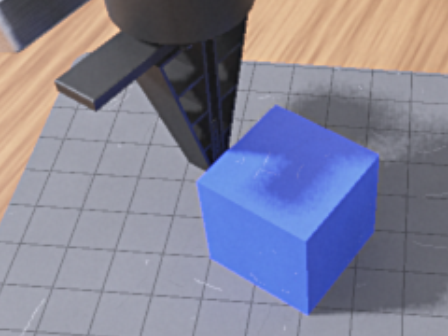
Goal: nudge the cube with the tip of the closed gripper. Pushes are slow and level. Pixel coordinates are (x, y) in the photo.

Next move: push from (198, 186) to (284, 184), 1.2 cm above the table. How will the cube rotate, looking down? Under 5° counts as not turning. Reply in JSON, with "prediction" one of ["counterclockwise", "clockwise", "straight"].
{"prediction": "clockwise"}
